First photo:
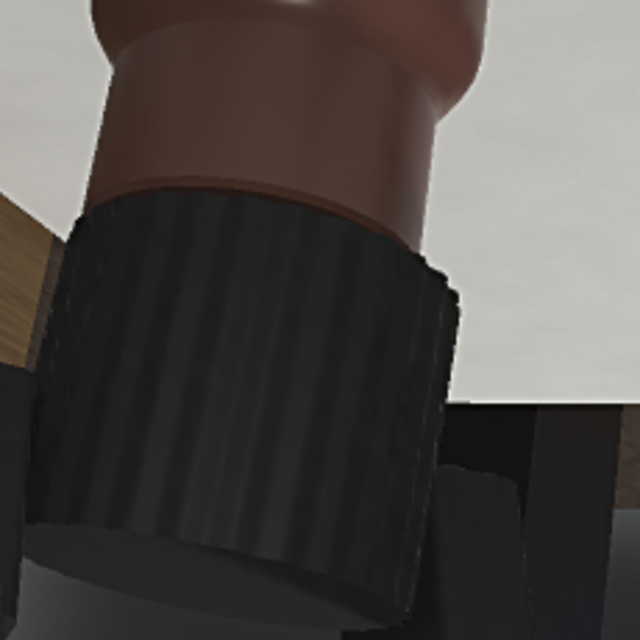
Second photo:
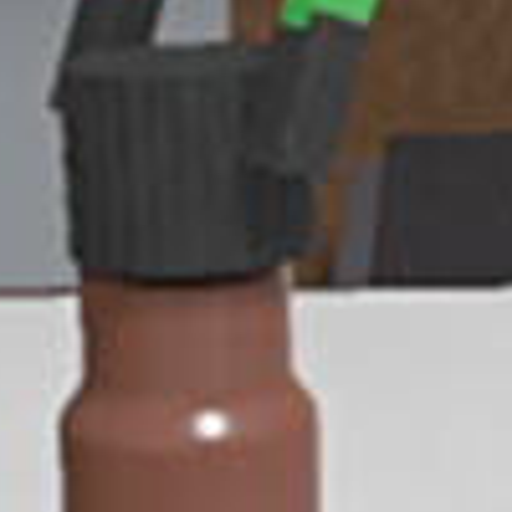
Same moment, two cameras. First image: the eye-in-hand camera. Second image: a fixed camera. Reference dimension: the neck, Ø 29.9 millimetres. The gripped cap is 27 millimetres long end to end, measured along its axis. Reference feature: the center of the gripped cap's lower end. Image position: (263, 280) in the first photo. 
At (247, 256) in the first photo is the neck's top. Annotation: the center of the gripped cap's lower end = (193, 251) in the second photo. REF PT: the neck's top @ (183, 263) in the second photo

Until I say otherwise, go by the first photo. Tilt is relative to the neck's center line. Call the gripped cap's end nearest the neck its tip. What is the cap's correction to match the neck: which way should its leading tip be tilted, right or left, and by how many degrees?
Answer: Left, 2 degrees
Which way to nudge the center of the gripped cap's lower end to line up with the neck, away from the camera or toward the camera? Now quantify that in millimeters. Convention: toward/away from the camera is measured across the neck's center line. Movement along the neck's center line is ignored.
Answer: 0.0 mm
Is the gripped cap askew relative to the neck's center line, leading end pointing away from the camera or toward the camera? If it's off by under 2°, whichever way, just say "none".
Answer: none
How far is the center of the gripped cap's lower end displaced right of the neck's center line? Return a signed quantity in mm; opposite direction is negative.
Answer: 1.7
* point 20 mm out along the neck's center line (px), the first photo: (209, 477)
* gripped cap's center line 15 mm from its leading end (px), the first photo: (229, 444)
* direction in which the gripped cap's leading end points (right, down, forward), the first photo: [0.20, -0.91, 0.38]
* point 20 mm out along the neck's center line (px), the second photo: (179, 122)
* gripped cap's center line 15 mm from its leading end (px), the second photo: (188, 144)
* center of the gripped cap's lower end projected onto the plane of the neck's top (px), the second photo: (194, 264)
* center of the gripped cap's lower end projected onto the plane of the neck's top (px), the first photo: (266, 259)
